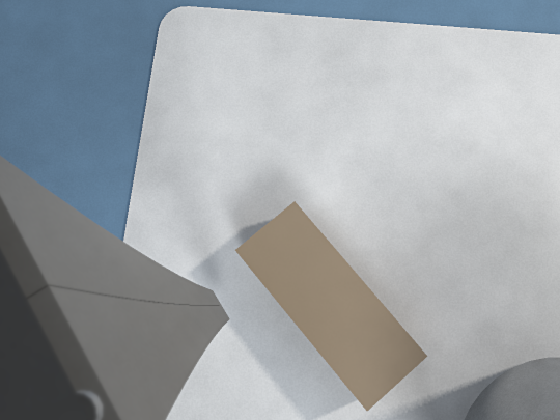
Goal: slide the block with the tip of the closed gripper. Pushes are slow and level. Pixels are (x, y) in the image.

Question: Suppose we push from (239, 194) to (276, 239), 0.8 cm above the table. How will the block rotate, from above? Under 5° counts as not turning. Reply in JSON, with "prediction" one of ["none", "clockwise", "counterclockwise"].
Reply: {"prediction": "none"}
